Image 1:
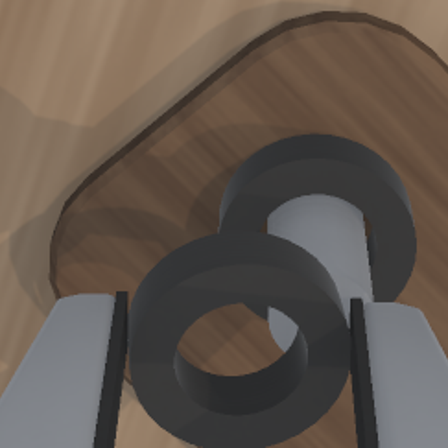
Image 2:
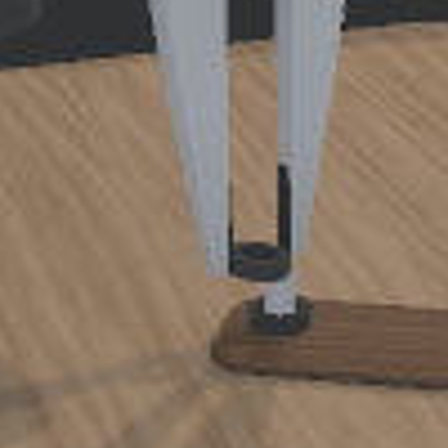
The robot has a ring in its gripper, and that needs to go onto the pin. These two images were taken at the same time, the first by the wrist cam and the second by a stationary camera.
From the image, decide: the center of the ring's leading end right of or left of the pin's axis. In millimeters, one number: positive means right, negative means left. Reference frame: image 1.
-7.4
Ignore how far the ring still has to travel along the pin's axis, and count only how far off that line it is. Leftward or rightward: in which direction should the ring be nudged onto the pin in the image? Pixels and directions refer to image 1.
Rightward
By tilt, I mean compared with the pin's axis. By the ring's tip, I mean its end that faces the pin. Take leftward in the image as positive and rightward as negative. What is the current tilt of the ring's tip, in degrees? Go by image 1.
7°
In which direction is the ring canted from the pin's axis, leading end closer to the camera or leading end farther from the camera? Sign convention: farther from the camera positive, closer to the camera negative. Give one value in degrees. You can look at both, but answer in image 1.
-2
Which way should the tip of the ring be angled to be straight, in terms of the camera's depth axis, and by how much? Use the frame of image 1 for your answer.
Away from the camera, 2°
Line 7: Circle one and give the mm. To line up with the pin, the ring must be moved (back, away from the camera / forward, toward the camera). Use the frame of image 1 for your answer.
Back, away from the camera, 0.6 mm
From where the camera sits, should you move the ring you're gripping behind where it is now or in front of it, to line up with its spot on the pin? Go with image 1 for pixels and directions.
Behind
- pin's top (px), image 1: [322, 319]
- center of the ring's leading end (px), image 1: [234, 322]
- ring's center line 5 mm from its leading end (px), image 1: [241, 358]
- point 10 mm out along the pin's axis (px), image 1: [326, 390]
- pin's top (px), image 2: [279, 268]
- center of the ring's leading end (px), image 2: [257, 270]
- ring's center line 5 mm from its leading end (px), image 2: [259, 253]
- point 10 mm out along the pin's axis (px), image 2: [279, 235]
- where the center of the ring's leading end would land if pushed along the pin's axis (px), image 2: [257, 274]
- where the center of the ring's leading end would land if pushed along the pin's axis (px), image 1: [235, 313]
